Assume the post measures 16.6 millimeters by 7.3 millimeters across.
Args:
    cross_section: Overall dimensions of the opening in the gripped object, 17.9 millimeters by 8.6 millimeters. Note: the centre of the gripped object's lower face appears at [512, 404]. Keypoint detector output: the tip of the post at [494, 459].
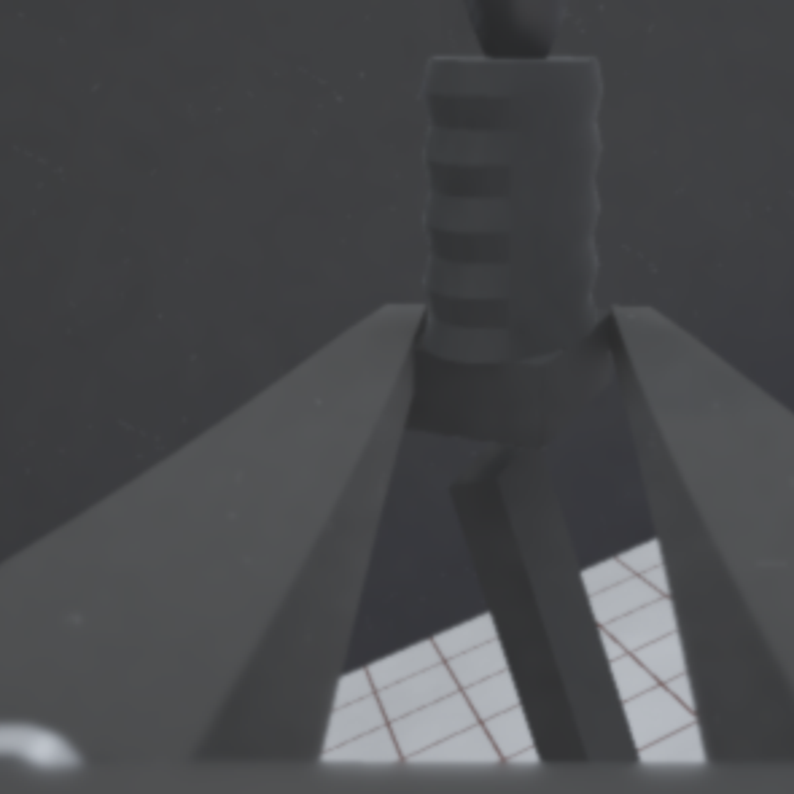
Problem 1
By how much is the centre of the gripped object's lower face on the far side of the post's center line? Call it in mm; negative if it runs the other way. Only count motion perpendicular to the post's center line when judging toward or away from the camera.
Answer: -6

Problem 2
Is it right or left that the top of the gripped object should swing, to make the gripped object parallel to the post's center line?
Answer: Left

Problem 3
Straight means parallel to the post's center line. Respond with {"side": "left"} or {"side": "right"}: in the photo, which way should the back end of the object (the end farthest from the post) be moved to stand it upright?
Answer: {"side": "left"}

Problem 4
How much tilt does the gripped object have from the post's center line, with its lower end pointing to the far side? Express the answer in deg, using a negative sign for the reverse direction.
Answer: 7

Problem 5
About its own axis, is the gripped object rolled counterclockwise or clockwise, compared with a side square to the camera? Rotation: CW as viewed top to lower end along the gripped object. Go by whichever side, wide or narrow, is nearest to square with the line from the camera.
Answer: Clockwise

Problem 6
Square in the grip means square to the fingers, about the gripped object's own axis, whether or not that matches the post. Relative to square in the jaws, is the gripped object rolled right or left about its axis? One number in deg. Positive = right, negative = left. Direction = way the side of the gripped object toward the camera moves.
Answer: -21

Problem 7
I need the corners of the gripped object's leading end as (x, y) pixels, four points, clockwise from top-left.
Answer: [399, 429], [488, 367], [611, 382], [543, 451]

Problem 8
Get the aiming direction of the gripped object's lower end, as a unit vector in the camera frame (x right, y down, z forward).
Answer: [-0.02, 0.98, 0.22]

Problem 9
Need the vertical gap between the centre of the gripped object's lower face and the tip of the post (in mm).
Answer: 8

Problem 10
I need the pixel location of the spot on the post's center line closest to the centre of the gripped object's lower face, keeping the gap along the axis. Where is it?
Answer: [476, 405]

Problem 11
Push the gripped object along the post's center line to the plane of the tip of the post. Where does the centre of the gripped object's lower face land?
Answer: [530, 460]
